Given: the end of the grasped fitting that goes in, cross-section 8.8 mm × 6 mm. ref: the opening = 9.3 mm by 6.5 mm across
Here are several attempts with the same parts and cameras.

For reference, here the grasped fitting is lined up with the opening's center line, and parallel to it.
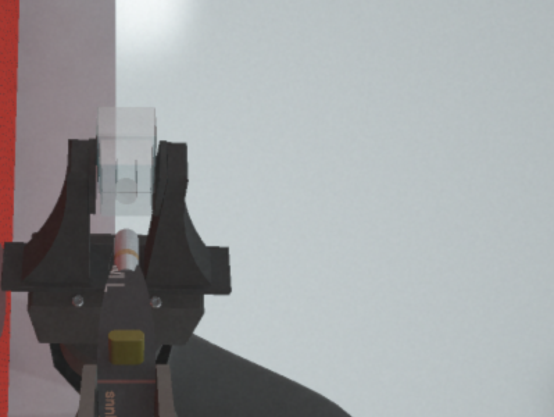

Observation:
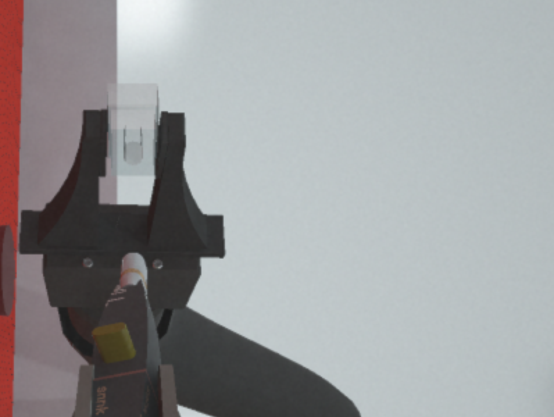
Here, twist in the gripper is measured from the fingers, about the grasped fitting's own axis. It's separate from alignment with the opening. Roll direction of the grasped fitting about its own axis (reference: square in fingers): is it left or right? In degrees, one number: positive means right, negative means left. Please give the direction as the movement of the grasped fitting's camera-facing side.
-16
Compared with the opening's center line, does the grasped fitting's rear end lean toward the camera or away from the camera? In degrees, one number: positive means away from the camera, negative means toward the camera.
-10
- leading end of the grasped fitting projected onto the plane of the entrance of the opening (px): x=133, y=154

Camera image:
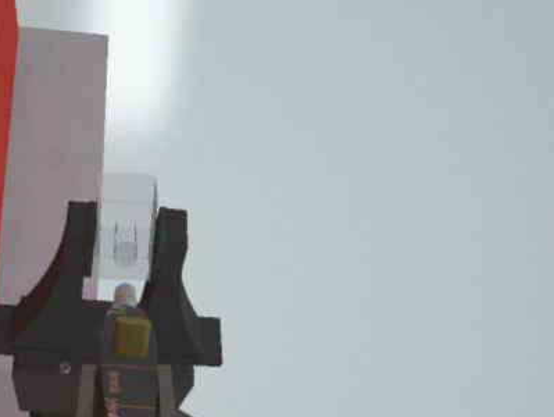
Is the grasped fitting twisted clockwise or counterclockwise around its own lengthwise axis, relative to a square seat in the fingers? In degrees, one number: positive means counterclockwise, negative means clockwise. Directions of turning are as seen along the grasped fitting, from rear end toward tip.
-6
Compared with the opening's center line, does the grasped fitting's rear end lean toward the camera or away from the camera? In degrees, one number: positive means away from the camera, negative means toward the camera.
-15
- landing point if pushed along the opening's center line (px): x=124, y=274

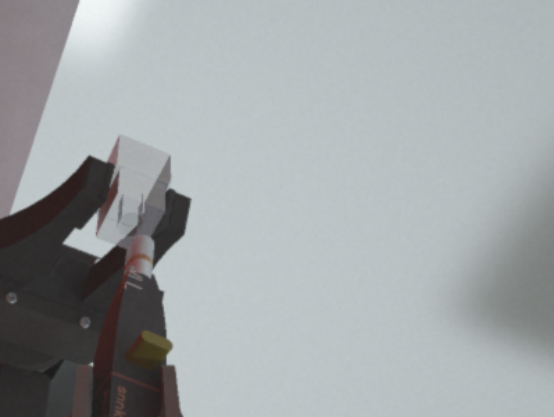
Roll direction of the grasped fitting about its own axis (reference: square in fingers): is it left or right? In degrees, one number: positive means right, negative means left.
26
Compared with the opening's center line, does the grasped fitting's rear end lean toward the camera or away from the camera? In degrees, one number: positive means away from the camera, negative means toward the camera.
-1
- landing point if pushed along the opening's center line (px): x=141, y=201

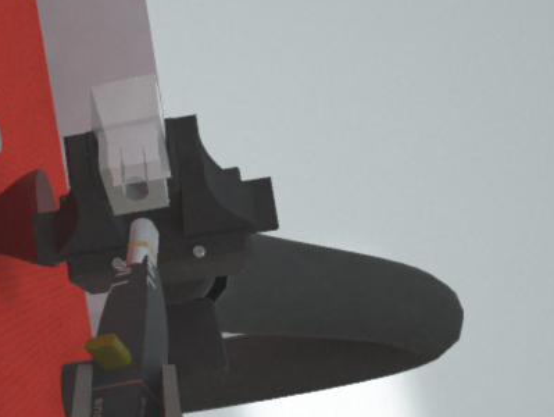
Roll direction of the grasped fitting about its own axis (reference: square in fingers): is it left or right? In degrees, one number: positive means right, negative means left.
-26
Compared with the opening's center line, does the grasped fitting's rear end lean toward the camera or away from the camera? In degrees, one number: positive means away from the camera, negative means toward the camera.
-9
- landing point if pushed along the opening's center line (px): x=142, y=199

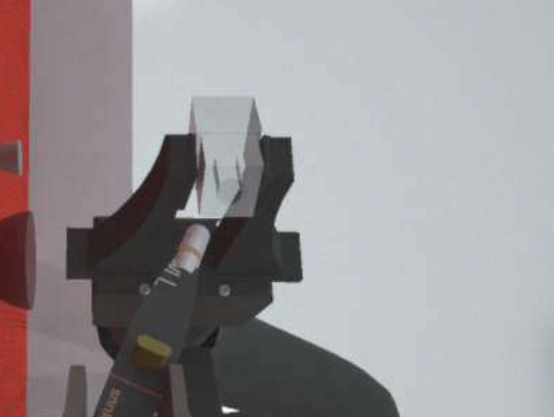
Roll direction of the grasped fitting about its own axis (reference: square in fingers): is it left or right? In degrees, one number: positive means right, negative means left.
13
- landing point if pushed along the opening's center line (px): x=192, y=193

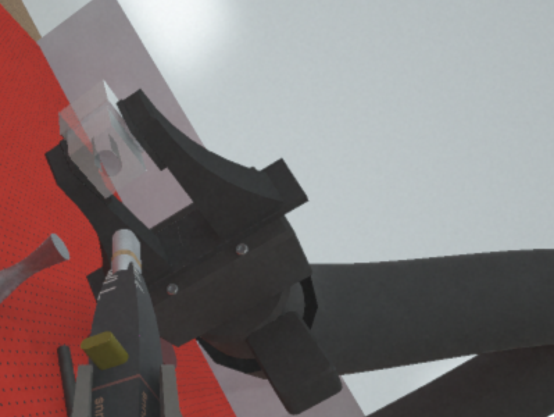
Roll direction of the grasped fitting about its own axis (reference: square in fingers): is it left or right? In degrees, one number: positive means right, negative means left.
-27
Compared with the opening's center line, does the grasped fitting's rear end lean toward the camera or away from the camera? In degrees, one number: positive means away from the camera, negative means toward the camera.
4
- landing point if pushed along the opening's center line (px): x=115, y=186

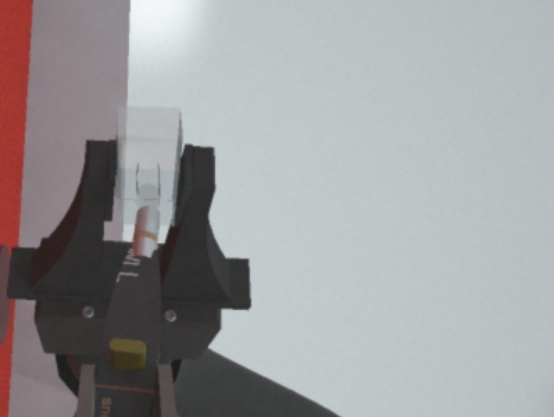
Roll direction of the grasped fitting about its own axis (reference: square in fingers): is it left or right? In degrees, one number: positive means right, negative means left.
-1
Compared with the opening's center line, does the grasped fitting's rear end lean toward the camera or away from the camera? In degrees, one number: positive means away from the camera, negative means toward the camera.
11
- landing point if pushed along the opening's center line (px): x=148, y=192
